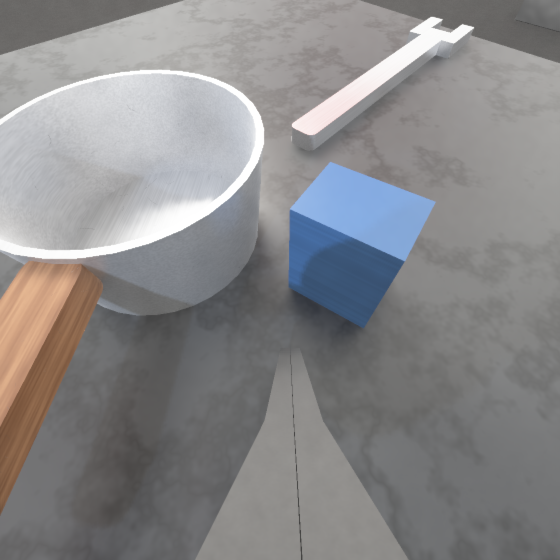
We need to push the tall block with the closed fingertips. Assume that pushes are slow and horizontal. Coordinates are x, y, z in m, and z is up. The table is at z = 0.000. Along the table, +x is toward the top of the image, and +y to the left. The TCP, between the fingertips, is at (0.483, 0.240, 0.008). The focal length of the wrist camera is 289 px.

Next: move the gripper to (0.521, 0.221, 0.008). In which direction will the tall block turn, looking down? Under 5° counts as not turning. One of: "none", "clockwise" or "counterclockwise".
clockwise

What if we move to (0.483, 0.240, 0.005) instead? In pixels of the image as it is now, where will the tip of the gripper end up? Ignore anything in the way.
(290, 358)
